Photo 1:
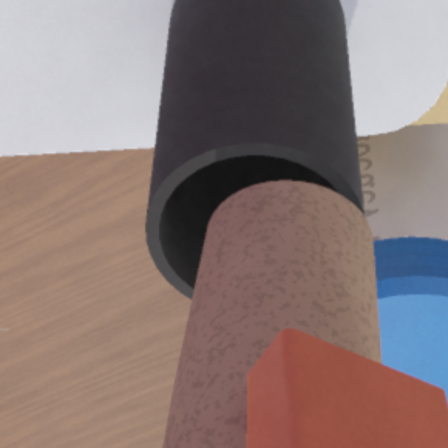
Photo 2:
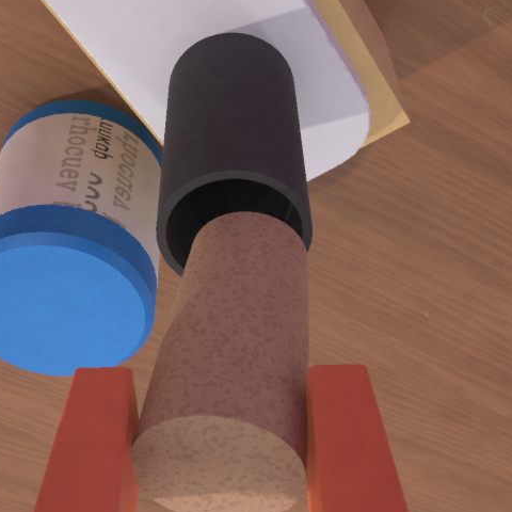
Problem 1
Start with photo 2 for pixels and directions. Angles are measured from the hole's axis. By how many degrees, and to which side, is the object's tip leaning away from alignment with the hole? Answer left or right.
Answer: 7 degrees, right
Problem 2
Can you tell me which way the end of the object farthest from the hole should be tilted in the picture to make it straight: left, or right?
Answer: Right
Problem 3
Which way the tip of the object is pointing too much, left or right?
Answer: It points too much to the right.
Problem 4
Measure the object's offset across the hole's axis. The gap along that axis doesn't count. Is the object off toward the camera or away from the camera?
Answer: away from the camera
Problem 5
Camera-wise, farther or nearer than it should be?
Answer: Farther
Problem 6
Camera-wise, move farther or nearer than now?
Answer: Nearer
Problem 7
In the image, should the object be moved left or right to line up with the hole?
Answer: Left
